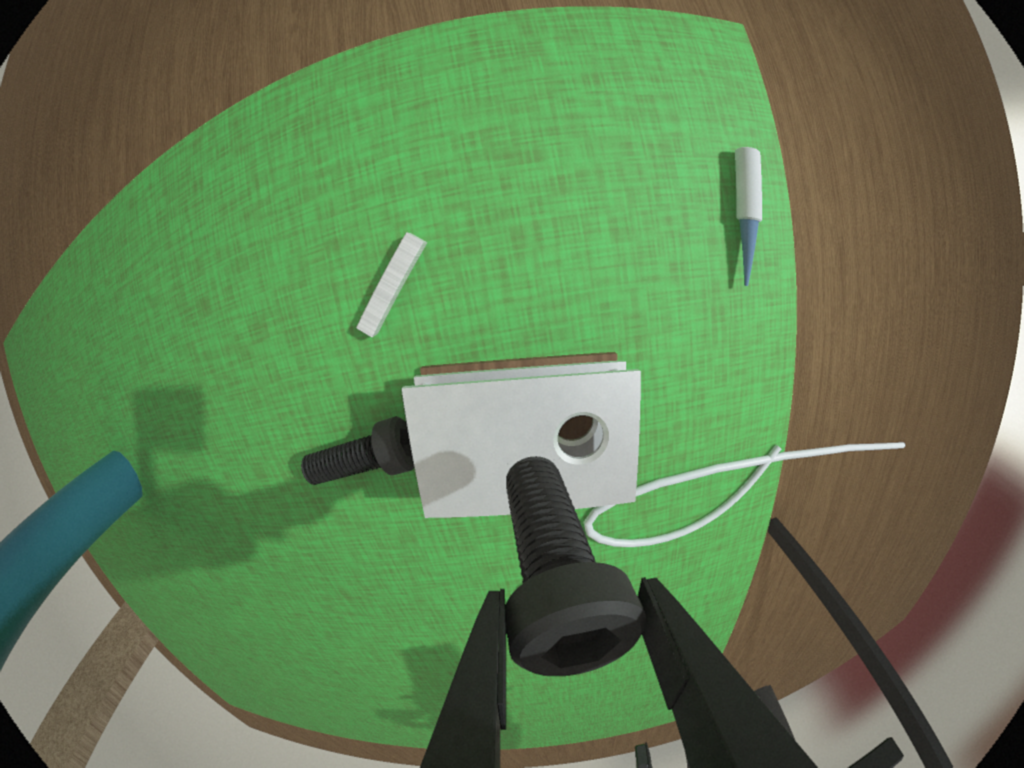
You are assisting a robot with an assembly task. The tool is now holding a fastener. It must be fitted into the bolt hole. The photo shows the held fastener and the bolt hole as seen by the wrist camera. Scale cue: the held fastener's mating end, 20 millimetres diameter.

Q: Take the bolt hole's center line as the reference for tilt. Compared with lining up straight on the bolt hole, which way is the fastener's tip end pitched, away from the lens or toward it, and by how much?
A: Toward the lens, 7.5°

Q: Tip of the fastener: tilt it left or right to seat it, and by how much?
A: Right by 3.8°

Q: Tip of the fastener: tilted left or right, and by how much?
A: Left by 3.8°

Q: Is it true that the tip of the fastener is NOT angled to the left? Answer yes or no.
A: no

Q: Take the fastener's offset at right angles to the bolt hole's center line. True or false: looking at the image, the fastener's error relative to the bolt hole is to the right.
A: False

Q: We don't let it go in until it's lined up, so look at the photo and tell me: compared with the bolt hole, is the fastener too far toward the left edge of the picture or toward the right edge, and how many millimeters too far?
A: Toward the left edge, 23.0 mm
